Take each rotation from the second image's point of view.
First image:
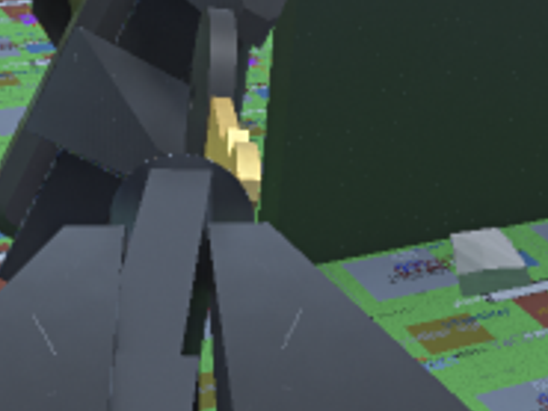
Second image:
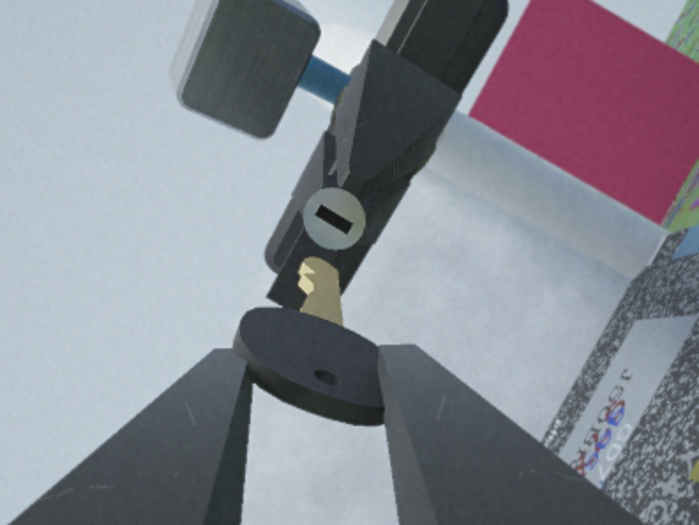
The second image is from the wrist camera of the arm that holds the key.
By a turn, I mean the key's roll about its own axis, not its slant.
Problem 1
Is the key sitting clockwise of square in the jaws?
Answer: yes
